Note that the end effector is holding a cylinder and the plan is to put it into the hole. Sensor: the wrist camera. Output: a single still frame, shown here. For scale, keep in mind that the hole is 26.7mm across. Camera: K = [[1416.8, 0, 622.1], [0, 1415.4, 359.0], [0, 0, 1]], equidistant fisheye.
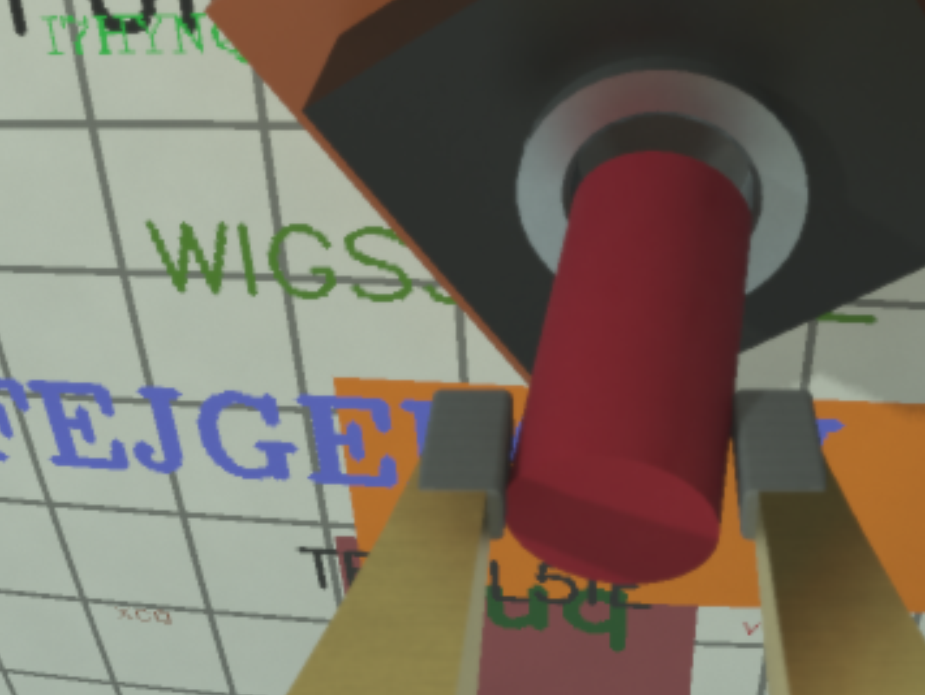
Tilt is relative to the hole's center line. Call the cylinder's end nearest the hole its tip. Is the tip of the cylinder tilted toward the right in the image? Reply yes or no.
yes
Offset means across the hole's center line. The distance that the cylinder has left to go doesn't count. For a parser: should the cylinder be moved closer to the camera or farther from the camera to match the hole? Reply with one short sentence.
It should be moved closer to the camera.
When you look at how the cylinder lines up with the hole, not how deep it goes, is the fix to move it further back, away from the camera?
No
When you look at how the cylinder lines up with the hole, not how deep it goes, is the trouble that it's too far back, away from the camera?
Yes
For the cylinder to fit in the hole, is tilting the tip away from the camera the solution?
Yes
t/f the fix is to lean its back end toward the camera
true
